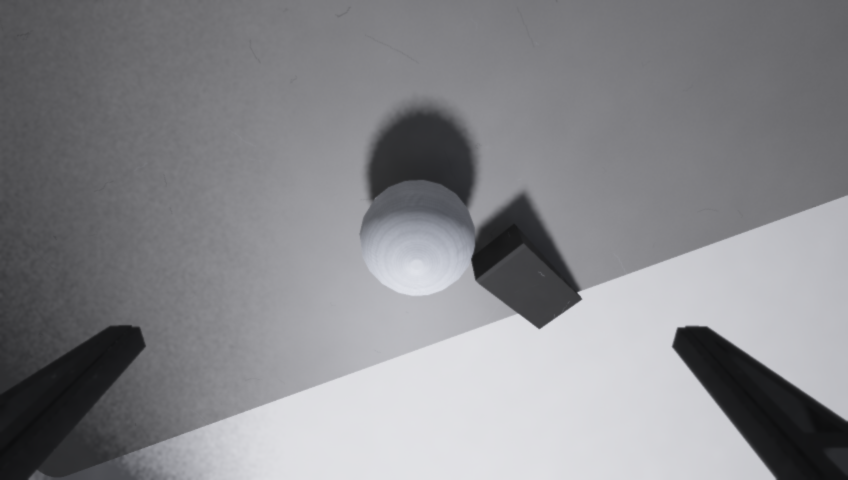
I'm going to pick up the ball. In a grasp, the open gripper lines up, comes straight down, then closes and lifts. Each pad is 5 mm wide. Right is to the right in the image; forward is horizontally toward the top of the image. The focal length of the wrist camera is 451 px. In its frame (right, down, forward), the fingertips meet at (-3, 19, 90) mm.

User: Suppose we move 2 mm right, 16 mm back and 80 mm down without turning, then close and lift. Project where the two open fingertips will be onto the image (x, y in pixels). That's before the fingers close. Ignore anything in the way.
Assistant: (280, 241) and (561, 241)

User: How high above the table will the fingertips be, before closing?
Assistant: 25 mm

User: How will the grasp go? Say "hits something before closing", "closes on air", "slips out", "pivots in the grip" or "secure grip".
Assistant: secure grip

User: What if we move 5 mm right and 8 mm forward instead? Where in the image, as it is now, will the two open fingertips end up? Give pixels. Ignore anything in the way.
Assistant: (159, 301) and (708, 301)
